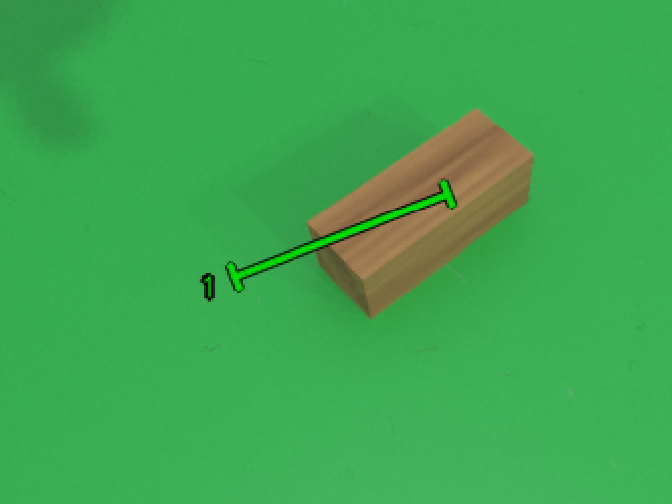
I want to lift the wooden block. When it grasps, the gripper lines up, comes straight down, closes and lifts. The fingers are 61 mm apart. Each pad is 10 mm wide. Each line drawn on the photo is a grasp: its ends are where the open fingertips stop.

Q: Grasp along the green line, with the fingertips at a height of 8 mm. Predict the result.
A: A finger hits the wooden block on the way in.
